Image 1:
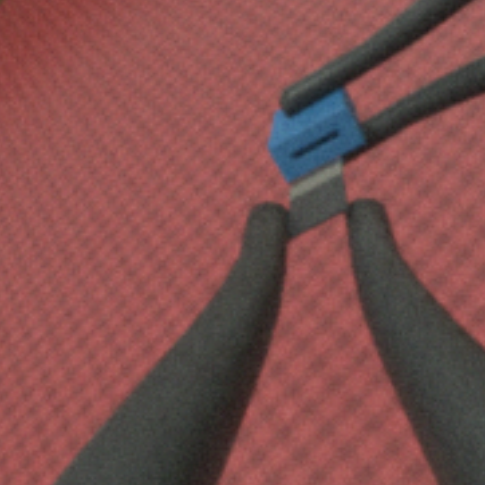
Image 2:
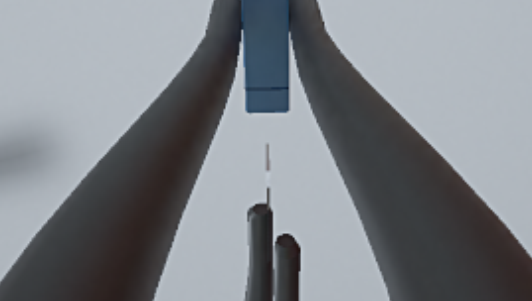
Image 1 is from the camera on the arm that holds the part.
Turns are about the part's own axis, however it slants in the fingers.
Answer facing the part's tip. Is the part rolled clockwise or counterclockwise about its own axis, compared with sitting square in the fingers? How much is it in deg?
clockwise, 27°
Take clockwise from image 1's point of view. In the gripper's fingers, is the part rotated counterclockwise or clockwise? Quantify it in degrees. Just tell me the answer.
counterclockwise, 27°
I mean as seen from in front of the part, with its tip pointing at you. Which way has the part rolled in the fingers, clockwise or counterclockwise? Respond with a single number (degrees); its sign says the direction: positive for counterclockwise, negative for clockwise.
-27
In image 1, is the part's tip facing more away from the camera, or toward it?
away
